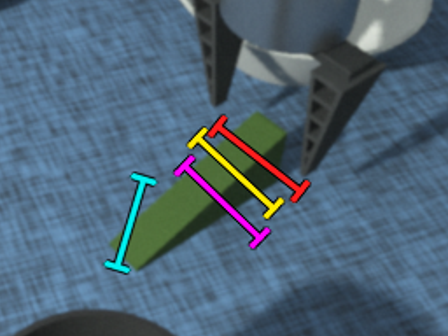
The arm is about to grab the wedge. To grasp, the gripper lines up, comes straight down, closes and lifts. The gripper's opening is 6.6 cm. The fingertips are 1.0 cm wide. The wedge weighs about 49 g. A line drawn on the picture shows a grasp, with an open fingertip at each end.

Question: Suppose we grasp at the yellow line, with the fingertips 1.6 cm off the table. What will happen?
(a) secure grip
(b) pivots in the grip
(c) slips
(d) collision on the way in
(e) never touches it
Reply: a
